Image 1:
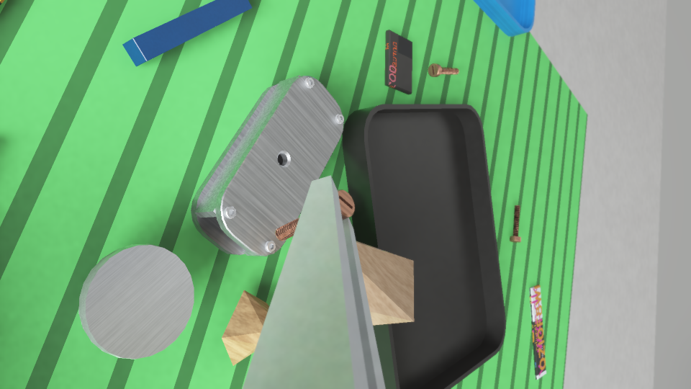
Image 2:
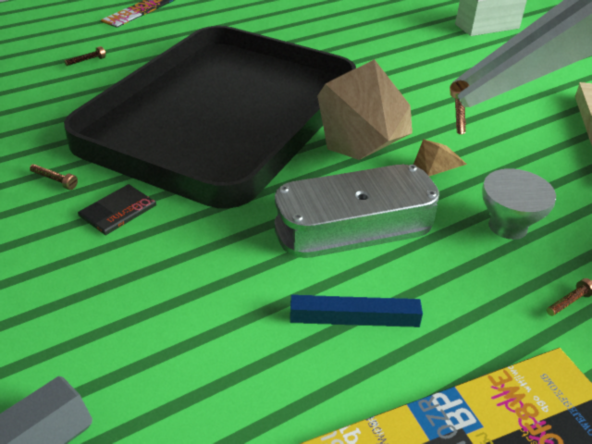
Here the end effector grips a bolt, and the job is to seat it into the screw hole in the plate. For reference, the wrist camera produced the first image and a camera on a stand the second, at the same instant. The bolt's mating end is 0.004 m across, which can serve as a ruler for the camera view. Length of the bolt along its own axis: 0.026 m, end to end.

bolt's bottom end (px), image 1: [280, 234]
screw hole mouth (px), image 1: [284, 159]
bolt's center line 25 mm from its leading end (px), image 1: [343, 203]
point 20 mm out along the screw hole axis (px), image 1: [321, 152]
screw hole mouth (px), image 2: [362, 195]
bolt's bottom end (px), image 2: [461, 131]
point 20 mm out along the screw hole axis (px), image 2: [367, 158]
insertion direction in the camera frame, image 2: [-0.03, 0.76, 0.65]
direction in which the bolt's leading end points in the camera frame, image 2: [0.22, 0.59, 0.78]
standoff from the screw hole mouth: 31.7 mm
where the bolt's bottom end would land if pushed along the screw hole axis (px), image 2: [447, 190]
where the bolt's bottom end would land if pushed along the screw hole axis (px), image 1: [218, 235]
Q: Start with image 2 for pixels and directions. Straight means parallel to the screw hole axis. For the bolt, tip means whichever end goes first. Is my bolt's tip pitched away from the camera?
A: Yes.
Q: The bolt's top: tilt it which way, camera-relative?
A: Away from the camera.
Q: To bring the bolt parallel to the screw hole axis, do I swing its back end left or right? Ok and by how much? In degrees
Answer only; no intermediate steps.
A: right, 11°
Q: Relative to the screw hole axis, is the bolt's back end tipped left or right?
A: left
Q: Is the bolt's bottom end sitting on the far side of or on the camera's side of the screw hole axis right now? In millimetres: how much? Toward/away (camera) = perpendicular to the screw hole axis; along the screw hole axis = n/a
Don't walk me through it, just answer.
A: far side, 13.7 mm
